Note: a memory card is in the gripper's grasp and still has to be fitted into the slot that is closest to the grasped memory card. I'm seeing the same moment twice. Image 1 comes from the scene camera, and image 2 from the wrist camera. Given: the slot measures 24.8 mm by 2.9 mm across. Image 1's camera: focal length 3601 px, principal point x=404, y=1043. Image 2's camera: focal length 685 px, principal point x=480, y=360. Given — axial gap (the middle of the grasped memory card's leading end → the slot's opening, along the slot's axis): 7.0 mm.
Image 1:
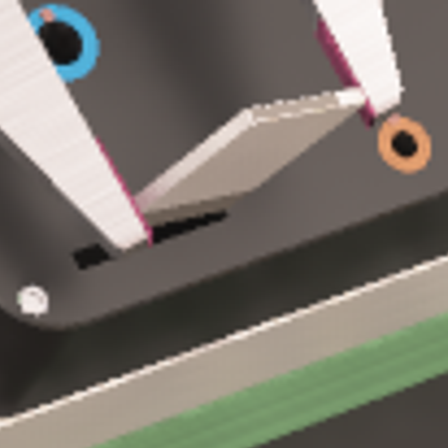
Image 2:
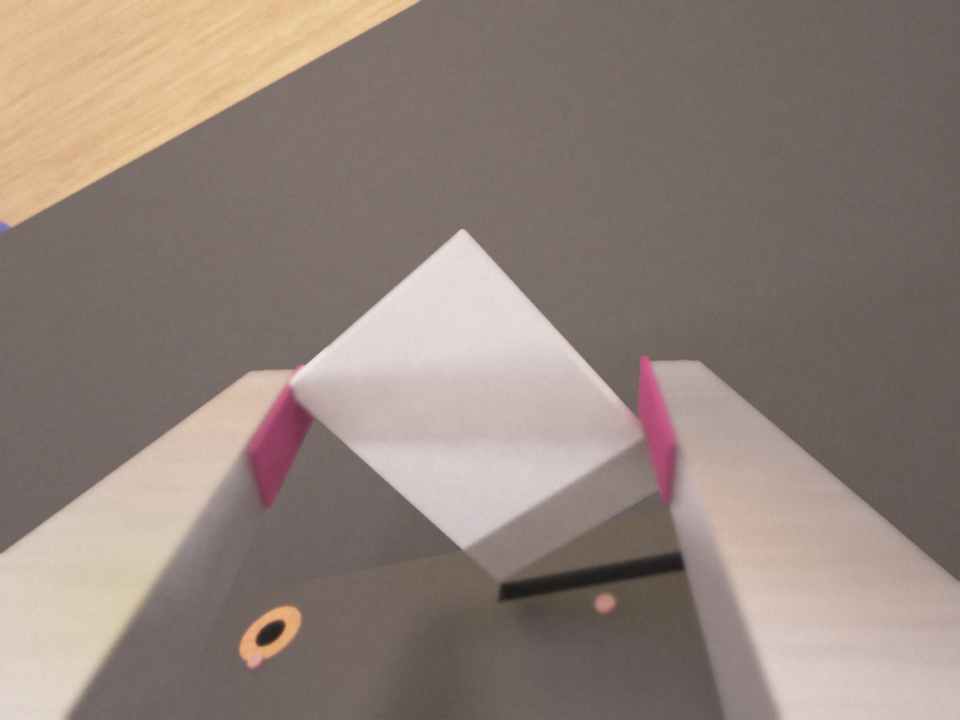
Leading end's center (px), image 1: x=166, y=215
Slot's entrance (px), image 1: x=151, y=234
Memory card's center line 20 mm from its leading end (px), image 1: x=254, y=147
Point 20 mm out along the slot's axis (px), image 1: x=194, y=179
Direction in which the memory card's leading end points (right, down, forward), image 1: [-0.64, 0.30, 0.70]
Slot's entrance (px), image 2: x=604, y=574
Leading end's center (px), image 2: x=585, y=527
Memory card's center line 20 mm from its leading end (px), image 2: x=456, y=399
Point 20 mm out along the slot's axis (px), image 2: x=547, y=428
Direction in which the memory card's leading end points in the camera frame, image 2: [0.67, 0.69, 0.27]
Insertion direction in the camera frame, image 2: [0.35, 0.84, 0.41]
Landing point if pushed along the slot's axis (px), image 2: x=603, y=574
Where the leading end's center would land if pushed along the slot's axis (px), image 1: x=151, y=234
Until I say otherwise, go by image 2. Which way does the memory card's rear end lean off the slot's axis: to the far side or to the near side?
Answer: Far side
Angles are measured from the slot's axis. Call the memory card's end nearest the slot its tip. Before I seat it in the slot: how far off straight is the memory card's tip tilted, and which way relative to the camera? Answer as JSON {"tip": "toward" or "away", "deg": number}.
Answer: {"tip": "toward", "deg": 5.8}
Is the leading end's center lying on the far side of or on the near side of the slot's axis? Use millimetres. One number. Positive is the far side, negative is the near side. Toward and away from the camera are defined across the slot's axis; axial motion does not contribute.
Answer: 0.0
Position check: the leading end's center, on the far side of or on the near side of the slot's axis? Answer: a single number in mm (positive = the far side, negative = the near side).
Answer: 0.0
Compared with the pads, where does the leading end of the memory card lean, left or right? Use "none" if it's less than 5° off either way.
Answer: Right
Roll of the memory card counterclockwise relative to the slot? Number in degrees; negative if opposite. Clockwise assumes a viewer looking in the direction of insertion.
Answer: 0.4
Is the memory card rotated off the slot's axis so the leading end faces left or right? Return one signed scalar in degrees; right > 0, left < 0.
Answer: 21.1
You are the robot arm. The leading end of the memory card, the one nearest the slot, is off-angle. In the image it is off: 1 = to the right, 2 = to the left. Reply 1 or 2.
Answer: 1
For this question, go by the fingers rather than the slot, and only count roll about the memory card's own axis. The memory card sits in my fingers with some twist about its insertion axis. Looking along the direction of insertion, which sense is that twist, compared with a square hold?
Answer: Clockwise
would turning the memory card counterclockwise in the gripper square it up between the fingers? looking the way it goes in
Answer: yes
